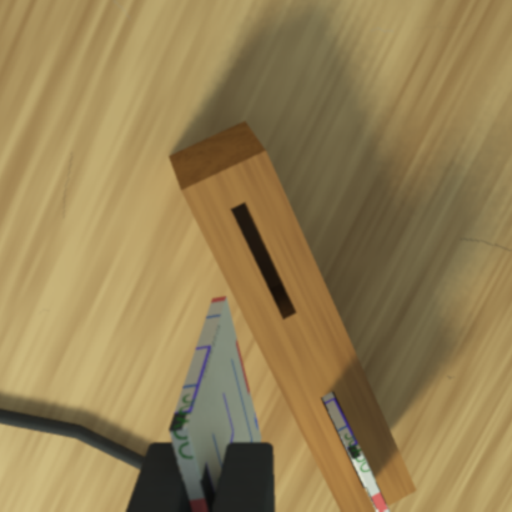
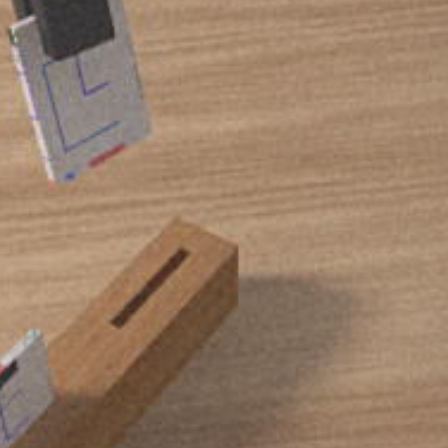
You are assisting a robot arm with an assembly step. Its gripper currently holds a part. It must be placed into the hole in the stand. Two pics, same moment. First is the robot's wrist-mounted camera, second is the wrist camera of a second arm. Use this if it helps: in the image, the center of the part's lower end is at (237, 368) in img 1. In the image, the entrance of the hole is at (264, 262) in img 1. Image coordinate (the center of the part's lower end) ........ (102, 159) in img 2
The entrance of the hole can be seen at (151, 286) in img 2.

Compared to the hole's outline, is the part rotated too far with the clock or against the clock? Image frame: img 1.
with
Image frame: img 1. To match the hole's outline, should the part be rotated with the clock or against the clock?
against
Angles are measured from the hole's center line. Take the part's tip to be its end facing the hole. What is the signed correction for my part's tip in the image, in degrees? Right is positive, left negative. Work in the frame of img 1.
-16°
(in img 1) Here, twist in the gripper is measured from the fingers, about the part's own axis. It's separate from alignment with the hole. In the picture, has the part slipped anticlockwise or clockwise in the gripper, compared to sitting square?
anticlockwise
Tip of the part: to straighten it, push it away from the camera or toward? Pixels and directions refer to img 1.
Toward
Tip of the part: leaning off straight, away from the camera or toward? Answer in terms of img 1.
Away
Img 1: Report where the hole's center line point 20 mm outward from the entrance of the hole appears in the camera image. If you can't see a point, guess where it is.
(291, 314)
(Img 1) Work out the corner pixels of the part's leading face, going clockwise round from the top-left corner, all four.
(212, 297), (226, 295), (261, 436), (248, 438)
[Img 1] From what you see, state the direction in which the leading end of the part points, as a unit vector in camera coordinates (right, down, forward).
[0.00, -0.29, 0.96]
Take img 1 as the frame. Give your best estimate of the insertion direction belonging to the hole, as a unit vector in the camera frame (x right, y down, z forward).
[-0.30, -0.29, 0.91]
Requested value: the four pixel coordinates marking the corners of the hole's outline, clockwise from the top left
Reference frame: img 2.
(180, 247), (192, 252), (120, 329), (108, 322)
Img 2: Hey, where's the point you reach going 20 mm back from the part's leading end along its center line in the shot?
(79, 64)
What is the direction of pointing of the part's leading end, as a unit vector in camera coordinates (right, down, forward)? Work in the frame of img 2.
[0.23, 0.87, 0.44]
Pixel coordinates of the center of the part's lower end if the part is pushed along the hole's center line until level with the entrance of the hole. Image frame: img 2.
(114, 261)
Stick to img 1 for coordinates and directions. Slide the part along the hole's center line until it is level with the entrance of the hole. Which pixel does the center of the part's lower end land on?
(207, 283)
